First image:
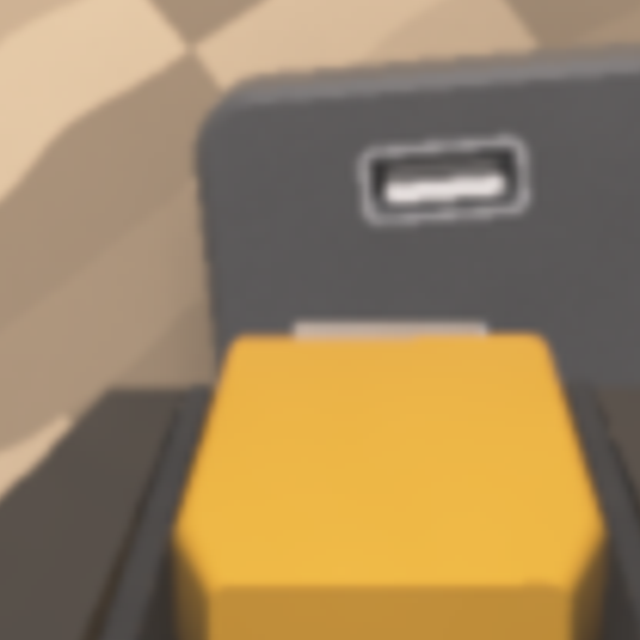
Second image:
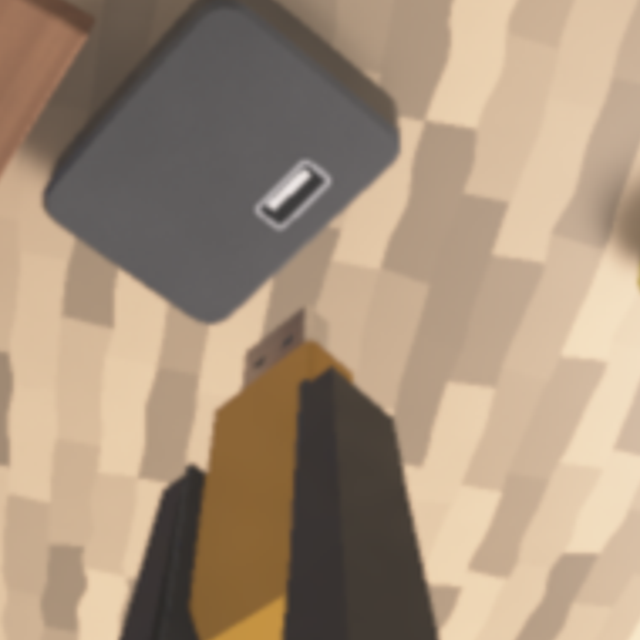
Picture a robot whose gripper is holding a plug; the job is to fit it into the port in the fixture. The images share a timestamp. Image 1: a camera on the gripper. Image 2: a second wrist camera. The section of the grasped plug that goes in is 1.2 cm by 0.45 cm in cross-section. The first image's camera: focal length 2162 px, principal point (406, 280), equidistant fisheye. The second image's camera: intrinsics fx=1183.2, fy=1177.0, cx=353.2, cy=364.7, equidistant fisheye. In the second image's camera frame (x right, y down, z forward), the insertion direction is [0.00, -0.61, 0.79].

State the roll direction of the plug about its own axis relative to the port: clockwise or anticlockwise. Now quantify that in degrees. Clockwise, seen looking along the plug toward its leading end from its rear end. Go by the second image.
Clockwise, 5°
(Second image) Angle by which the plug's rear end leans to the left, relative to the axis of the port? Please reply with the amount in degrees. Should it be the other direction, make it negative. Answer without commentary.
0
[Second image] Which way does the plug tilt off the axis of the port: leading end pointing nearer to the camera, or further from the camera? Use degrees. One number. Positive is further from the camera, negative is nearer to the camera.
0
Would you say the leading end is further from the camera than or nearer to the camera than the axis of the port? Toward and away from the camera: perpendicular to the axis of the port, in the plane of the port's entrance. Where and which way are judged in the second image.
Nearer
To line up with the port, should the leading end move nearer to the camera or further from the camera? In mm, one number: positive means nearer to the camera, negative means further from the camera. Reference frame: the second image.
-5.7
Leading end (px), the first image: (389, 357)
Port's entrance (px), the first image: (444, 180)
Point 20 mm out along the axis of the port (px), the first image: (451, 222)
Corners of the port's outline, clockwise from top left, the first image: (366, 156), (516, 144), (521, 204), (372, 217)
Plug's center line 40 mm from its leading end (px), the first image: (389, 564)
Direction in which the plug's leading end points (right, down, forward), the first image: [-0.01, -0.20, 0.98]
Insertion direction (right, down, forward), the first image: [-0.01, -0.21, 0.98]
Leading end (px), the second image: (286, 337)
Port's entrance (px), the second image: (292, 195)
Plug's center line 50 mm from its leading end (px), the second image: (269, 619)
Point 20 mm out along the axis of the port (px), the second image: (287, 255)
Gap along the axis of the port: 49.7 mm
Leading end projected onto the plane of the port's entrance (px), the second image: (299, 166)
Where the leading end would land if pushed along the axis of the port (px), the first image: (388, 218)
